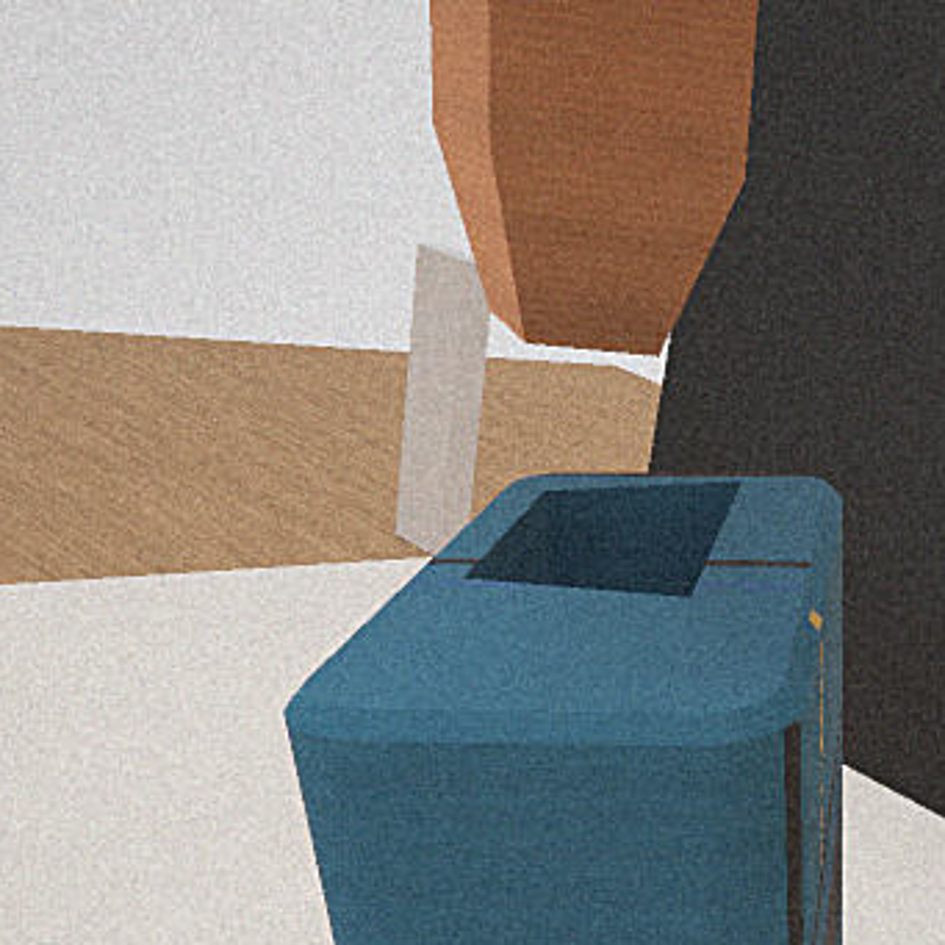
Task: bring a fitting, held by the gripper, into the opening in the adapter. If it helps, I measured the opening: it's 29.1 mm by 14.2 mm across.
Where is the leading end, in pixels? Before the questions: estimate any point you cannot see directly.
[567, 330]

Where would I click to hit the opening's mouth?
[613, 530]

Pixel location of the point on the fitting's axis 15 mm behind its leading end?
[571, 59]

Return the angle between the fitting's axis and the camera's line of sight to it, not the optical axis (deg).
82.0°

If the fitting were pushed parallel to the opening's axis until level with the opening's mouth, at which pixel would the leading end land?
[583, 505]

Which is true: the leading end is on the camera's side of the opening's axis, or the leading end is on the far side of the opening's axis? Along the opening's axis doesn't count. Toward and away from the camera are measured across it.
Far side

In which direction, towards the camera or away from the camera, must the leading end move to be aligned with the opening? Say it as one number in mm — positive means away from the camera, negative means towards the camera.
-7

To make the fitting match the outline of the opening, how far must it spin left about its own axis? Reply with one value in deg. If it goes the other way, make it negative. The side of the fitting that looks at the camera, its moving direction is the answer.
24.0
